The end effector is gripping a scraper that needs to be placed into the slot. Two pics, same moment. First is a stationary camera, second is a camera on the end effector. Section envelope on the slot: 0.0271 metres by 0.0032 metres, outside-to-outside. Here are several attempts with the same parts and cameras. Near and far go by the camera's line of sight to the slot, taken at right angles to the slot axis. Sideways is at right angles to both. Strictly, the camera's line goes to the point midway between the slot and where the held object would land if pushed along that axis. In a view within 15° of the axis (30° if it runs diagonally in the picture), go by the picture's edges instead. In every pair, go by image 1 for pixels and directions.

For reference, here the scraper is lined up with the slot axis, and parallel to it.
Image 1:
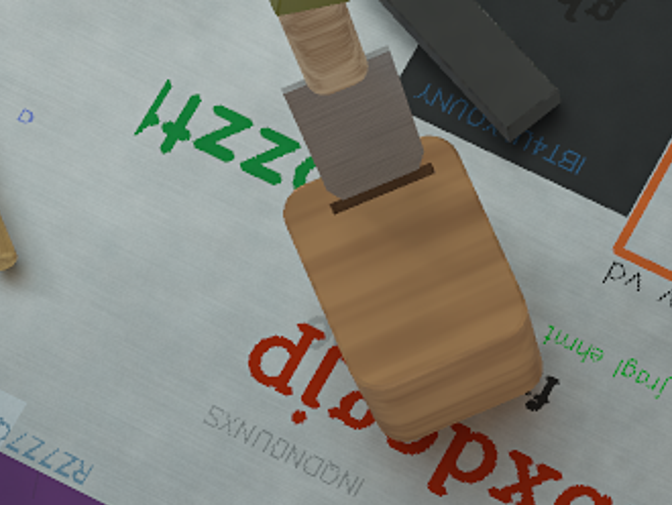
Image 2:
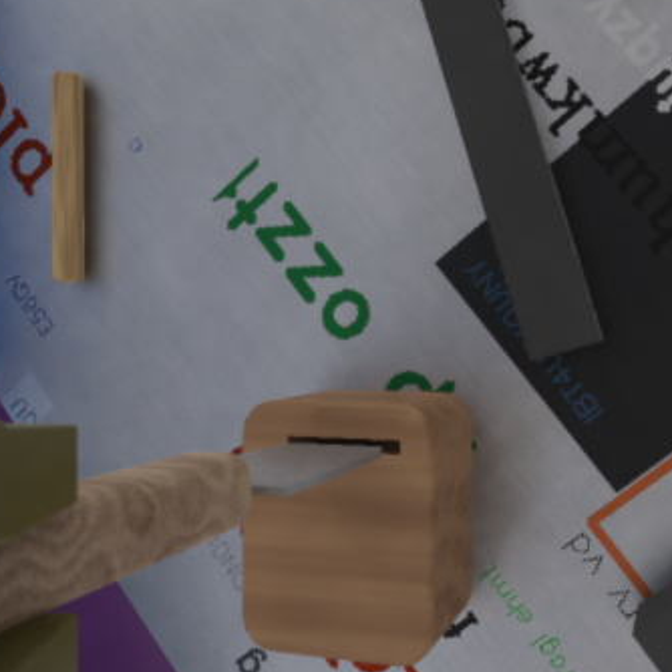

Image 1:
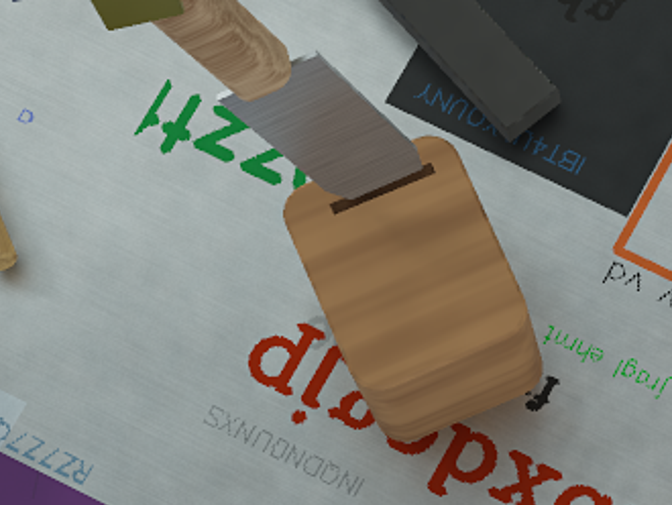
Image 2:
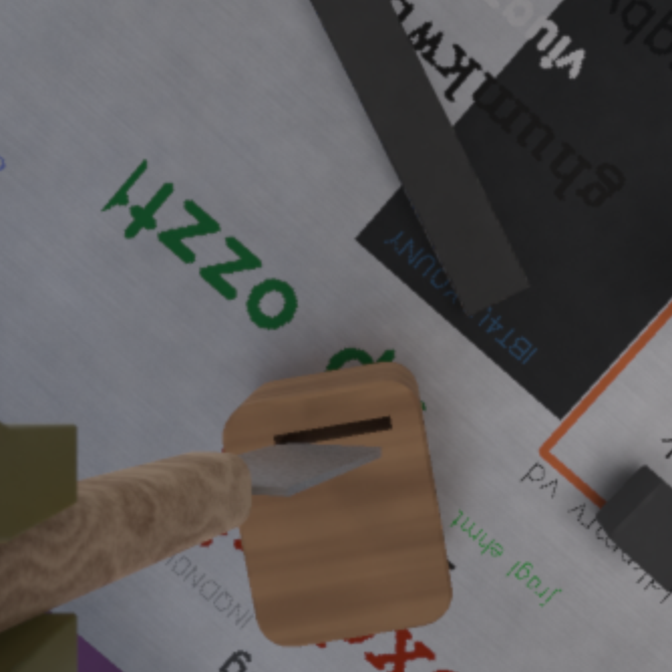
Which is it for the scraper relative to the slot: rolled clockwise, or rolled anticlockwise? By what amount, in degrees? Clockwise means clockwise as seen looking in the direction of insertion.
9° clockwise
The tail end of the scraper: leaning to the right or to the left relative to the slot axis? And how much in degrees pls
17° left
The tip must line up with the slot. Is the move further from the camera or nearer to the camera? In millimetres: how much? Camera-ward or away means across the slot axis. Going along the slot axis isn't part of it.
2 mm further
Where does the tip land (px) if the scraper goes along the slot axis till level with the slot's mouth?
(390, 194)

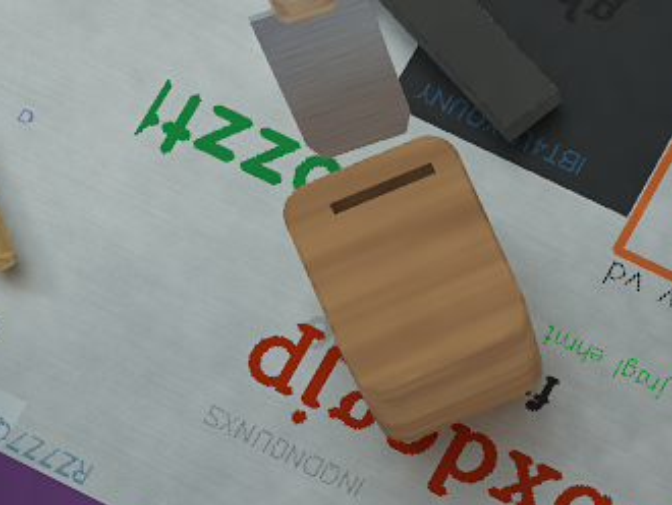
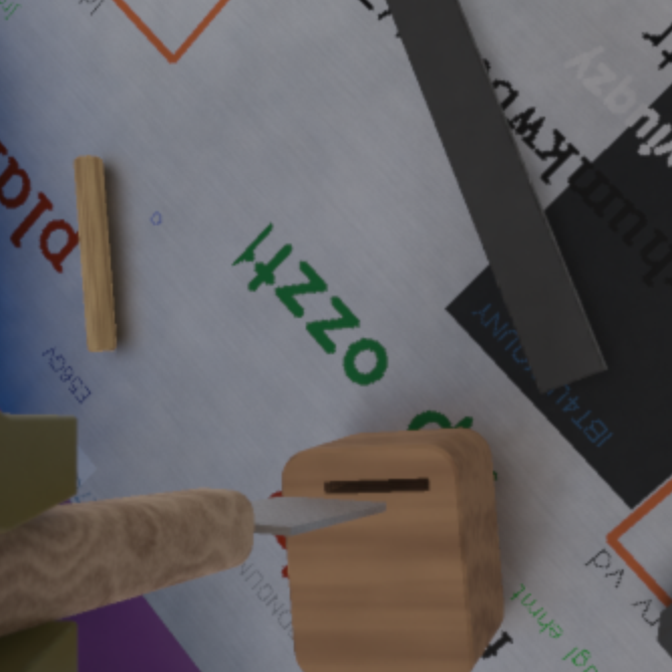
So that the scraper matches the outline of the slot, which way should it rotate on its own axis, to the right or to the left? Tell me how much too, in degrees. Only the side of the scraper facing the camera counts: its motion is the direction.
5° right
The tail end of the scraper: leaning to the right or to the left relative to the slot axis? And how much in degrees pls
1° left
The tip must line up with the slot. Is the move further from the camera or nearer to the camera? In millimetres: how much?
0 mm
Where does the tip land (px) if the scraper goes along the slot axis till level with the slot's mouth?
(382, 187)

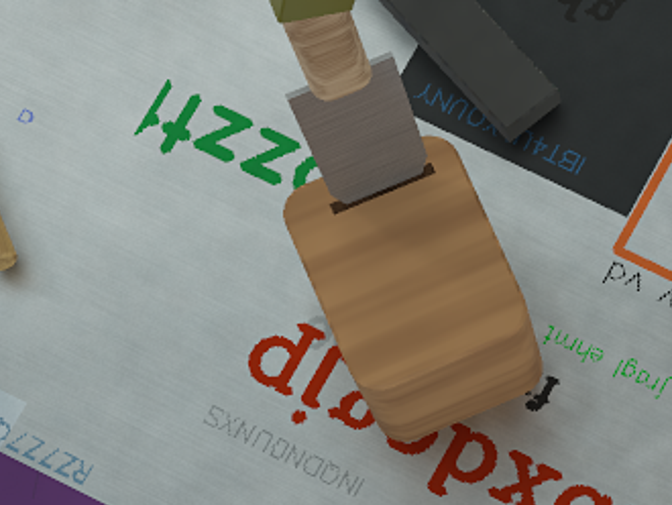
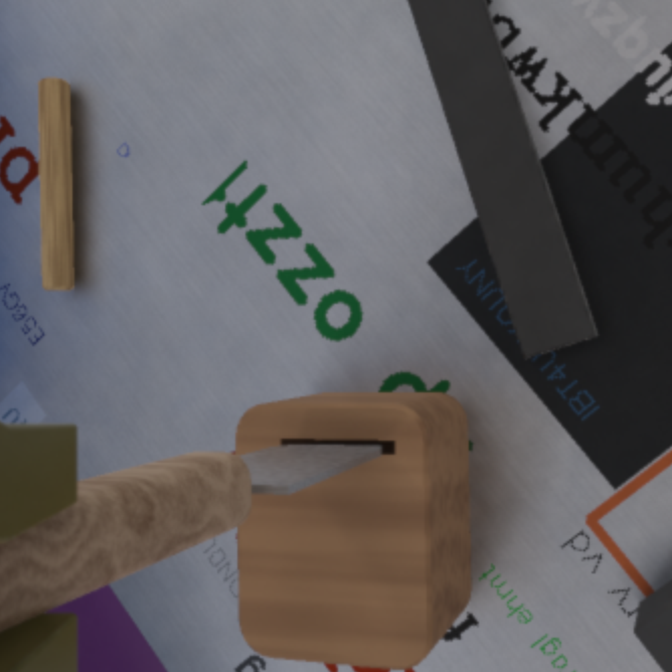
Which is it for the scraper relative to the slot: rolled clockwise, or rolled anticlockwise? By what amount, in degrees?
0°
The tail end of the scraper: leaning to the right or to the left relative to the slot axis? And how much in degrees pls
0°
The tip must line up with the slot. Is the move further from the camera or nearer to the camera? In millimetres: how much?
0 mm
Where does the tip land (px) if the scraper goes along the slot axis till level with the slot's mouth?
(384, 187)
